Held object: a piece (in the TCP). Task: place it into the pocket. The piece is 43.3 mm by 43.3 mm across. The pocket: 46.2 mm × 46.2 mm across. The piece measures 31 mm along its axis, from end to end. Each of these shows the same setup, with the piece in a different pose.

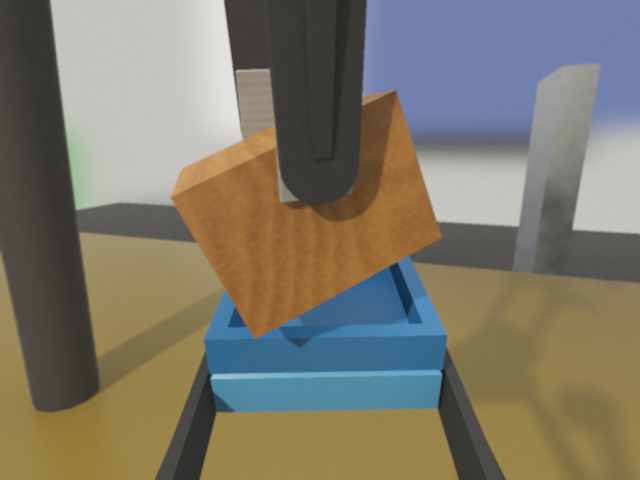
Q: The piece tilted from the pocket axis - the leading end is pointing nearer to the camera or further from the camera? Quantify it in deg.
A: 0°
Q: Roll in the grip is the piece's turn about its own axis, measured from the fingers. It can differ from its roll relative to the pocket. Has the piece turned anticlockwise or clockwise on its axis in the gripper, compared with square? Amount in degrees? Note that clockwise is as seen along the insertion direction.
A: Anticlockwise, 1°
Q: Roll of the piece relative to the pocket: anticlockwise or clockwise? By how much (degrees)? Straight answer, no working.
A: Anticlockwise, 18°
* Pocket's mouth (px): [323, 277]
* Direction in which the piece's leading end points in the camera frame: [0.38, 0.84, 0.38]

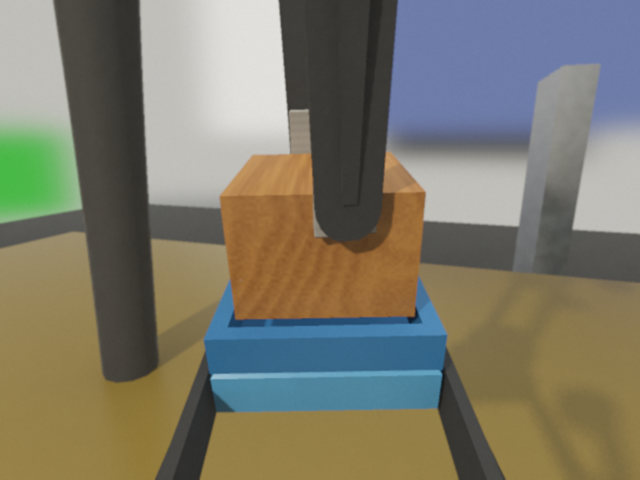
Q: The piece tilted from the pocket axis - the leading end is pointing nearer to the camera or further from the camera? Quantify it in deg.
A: 0°
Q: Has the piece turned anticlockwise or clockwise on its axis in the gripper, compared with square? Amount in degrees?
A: Clockwise, 9°
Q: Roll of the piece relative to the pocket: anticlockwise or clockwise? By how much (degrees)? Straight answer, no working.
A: 0°
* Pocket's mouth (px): [323, 277]
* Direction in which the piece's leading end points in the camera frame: [0.02, 0.91, 0.40]

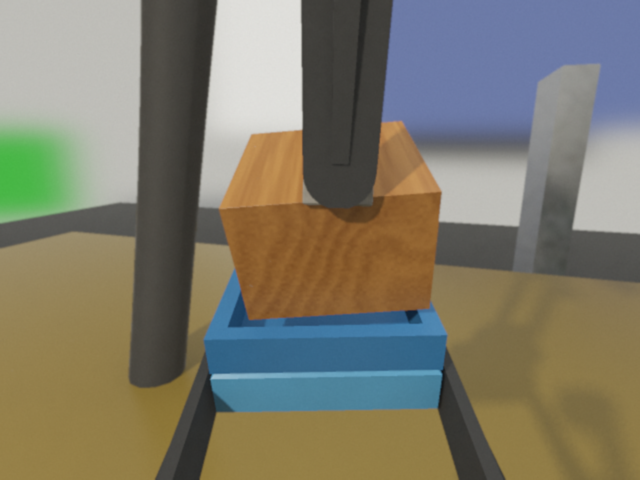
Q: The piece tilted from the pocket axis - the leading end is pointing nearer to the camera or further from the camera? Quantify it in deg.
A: Further, 11°
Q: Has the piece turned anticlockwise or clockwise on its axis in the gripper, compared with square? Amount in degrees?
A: Clockwise, 2°
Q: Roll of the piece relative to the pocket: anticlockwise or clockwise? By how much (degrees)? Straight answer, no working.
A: Clockwise, 1°
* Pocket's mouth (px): [323, 277]
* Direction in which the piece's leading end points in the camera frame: [0.09, 0.82, 0.57]

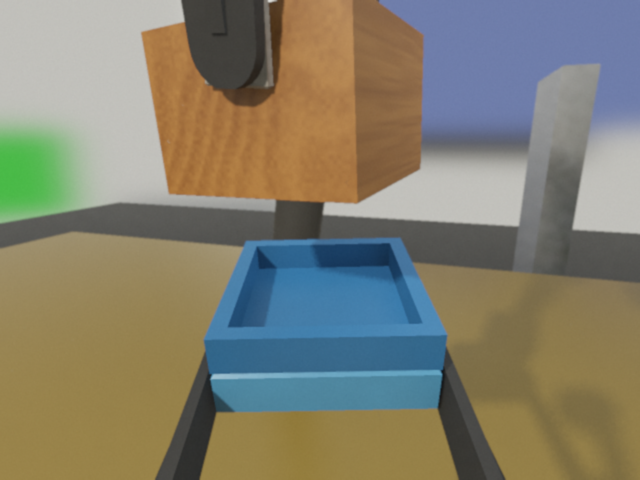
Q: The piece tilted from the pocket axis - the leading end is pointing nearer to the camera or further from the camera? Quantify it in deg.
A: Nearer, 7°
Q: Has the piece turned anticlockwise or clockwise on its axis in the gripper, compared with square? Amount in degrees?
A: 0°
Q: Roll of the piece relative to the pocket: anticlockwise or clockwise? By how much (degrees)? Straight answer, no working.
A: Clockwise, 27°
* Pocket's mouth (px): [323, 277]
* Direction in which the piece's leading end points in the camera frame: [0.05, 0.95, 0.29]
